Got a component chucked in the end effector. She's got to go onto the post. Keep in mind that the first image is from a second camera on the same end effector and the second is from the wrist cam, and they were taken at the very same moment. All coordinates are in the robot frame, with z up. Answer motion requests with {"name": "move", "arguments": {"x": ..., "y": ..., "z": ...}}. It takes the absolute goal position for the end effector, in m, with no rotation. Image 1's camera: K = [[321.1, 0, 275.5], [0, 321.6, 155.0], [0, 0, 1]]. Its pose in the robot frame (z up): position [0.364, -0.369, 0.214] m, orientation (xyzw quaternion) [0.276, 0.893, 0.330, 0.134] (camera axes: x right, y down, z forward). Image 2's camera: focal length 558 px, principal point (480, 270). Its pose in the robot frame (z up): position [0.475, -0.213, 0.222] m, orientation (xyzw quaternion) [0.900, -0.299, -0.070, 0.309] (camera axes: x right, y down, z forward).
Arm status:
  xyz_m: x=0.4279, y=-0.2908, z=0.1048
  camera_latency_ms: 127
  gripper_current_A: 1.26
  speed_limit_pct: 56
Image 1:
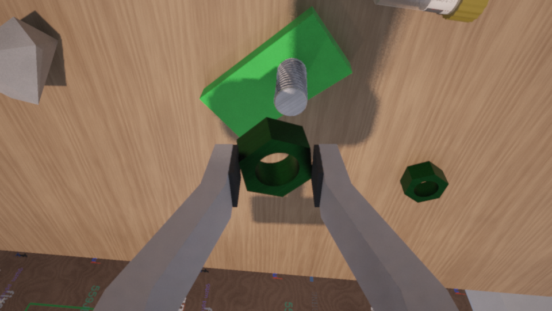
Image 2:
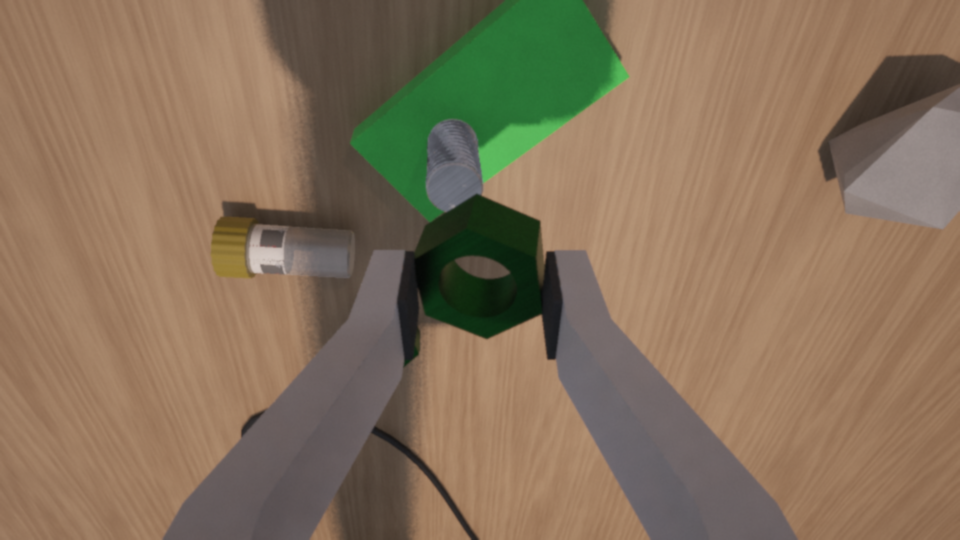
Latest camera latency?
127 ms
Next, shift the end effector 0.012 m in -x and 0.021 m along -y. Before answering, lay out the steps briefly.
Now at x=0.4279, y=-0.2908, z=0.1048
Move by x=-0.0120, y=-0.0210, z=0.0000
x: 0.4279 - 0.0120 = 0.4159
y: -0.2908 - 0.0210 = -0.3118
z: 0.1048 + 0.0000 = 0.1048
Answer: {"name": "move", "arguments": {"x": 0.4159, "y": -0.3118, "z": 0.1048}}
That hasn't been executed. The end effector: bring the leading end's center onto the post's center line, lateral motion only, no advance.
{"name": "move", "arguments": {"x": 0.4205, "y": -0.2873, "z": 0.1048}}
